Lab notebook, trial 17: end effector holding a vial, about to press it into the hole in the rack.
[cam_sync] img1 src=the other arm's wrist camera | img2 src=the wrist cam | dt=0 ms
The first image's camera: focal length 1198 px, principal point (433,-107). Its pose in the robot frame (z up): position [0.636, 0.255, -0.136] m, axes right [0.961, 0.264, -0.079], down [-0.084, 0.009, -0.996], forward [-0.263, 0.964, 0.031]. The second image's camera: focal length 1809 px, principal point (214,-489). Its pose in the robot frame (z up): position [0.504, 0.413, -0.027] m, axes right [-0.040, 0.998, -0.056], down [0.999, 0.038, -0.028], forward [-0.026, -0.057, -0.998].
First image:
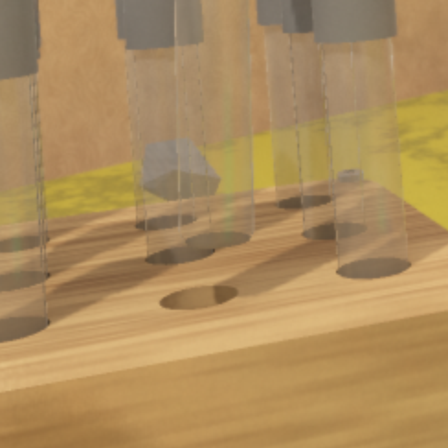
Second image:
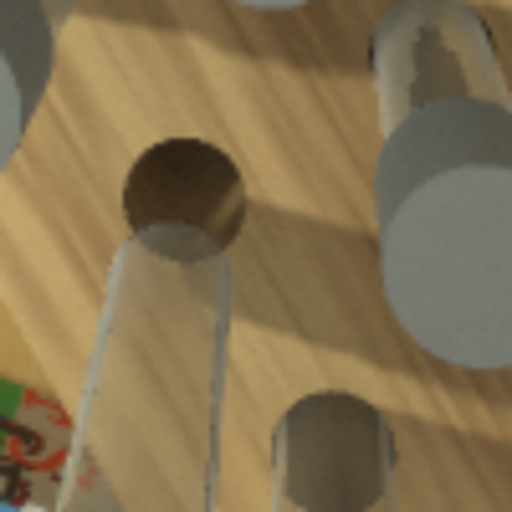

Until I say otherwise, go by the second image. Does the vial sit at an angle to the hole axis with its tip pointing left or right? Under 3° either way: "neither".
neither
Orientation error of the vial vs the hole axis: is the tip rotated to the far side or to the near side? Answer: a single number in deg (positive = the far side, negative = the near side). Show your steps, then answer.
If it were straight, the vial would be seen about 22° from end-on
It's seen about 24° from end-on
Its rear end leans 24 - 22 = 2° to the far side, so its tip points to the near side
So: -2
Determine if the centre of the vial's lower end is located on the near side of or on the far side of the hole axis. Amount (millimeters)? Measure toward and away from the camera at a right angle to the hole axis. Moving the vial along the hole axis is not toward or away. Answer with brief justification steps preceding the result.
The second image: tip at (171,277), hole at (185,199)
The first image: tip at (217,239), hole at (199,297)
Let g be the gap along the axis, d the offset away from the second image's camera, and s the offset to the right in the second image
s ≈ 0.2 mm
In the second image it looks 5.9 mm out along the axis: 0.34 g + 0.94 d = 5.9
In the first image it looks 7.0 mm out along the axis: 0.96 g - 0.16 d + 0.21 s = 7.0
Solving: g = 7.8 mm, d = 3.4 mm
So: Far side, 3.4 mm
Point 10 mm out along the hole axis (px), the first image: (193,222)
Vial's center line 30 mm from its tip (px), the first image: (211,15)
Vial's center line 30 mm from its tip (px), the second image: (140,481)
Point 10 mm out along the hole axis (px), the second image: (176,243)
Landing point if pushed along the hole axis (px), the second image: (179,241)
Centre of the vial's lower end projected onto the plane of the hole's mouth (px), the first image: (221,298)
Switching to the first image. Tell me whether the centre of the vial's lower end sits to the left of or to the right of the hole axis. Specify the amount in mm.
Right, 3.0 mm
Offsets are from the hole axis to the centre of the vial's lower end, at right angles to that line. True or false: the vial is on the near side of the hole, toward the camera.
True
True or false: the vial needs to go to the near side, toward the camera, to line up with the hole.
False
